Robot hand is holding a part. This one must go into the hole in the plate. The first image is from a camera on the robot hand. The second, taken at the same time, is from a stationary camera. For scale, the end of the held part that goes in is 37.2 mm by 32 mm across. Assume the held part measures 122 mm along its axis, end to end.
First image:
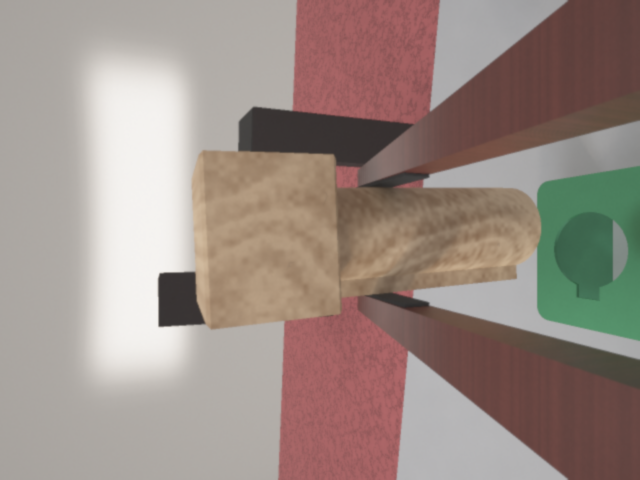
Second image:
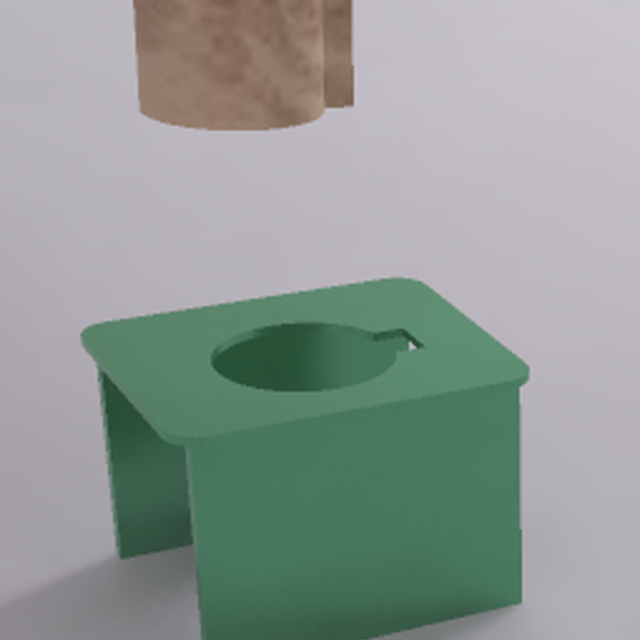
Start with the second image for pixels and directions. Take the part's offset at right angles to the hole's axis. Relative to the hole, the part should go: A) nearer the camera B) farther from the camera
B
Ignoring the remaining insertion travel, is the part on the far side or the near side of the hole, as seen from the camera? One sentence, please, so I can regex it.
It is on the near side.
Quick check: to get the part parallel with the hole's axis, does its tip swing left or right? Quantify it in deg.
Right, 2 degrees
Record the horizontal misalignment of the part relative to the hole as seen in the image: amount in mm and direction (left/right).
10.0 mm left
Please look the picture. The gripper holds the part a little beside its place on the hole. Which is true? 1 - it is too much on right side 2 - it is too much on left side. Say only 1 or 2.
2
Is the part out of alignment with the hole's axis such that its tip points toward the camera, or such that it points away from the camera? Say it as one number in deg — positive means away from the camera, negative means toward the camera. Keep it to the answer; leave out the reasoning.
-3
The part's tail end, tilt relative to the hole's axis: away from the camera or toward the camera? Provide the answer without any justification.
Away
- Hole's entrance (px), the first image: (587, 249)
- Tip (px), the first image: (506, 226)
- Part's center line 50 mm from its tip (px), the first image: (402, 231)
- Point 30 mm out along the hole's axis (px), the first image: (536, 250)
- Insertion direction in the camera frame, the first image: [0.95, 0.00, 0.32]
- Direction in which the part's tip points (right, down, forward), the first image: [0.94, -0.05, 0.35]
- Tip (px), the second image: (232, 108)
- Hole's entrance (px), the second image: (304, 356)
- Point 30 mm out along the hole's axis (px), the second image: (295, 203)
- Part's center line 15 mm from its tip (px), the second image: (229, 23)
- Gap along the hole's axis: 48.2 mm
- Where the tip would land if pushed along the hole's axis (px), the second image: (250, 361)
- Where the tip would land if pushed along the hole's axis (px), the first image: (591, 228)
